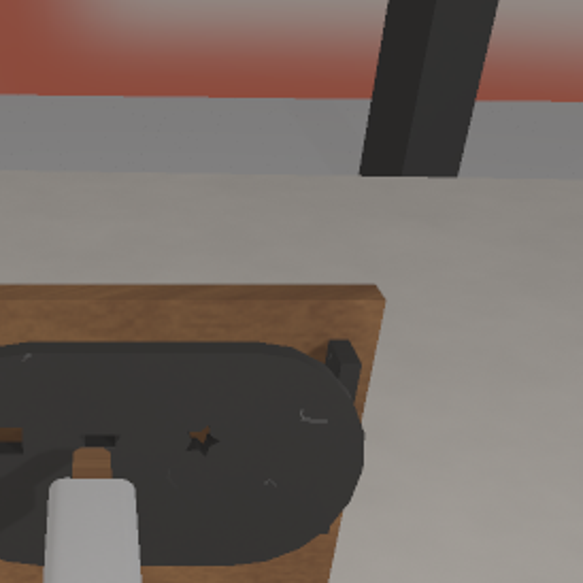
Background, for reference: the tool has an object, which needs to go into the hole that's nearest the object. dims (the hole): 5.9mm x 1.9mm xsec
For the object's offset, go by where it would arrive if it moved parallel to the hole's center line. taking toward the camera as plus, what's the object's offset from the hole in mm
+1 mm
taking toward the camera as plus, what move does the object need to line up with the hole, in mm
-1 mm
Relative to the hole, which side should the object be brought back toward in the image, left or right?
Right
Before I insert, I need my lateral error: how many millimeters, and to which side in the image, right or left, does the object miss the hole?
1 mm, left
